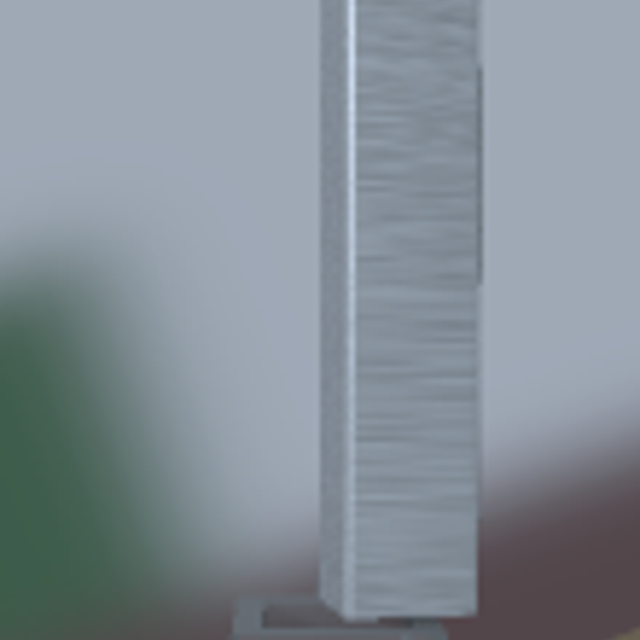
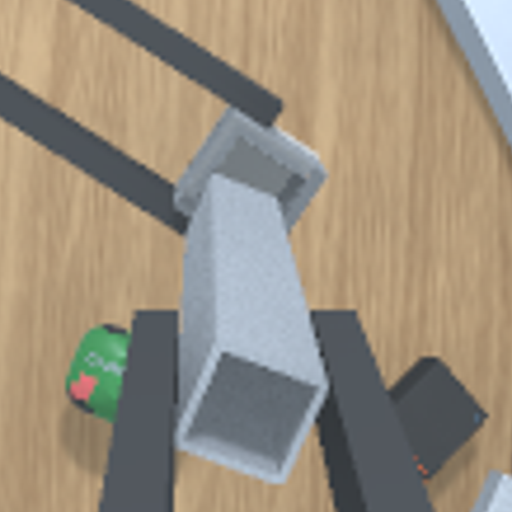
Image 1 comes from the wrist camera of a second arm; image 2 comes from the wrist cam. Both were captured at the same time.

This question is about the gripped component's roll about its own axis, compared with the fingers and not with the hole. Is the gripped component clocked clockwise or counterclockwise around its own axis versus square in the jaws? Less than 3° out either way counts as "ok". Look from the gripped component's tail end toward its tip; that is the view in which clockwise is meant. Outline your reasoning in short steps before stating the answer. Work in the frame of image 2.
Across its tip, its midline runs from (197, 205) to (265, 232)
Square in the fingers, that would run from (194, 219) to (268, 219)
So it's rolled about 22° clockwise
Answer: clockwise

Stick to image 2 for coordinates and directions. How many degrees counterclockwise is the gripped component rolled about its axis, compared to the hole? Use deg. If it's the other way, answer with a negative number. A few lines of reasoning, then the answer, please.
Across its tip, its midline runs from (197, 205) to (265, 232)
Matched to the hole, that would run from (200, 199) to (262, 238)
So it's rolled about 11° counterclockwise
Answer: 11

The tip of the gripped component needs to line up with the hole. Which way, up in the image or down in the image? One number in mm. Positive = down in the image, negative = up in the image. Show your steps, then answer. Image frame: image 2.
Tip at (231, 219), hole at (250, 191)
Gap along the axis ≈ 1.2 mm
Pushed straight in, it lands at (231, 217)
Its miss has a component of 26.4 px down in the image
Scale that way ≈ 4.78 px/mm
Offset = 26.4 / 4.78 = 5.5 mm
Answer: -5.5
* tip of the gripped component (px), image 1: (395, 605)
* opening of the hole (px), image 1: (335, 614)
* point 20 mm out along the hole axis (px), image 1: (336, 438)
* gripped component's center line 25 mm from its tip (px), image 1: (397, 383)
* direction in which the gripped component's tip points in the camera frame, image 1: [0.00, 0.98, 0.20]
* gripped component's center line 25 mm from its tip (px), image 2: (234, 248)
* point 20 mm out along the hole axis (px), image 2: (254, 212)
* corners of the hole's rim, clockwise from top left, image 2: (239, 136), (306, 180), (261, 245), (194, 202)
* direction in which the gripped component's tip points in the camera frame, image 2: [0.01, -0.24, 0.97]
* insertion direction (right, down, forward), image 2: [0.02, -0.24, 0.97]
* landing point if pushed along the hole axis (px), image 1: (395, 615)

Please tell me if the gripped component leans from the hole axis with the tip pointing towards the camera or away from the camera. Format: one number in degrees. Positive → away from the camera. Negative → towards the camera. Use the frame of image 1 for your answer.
0
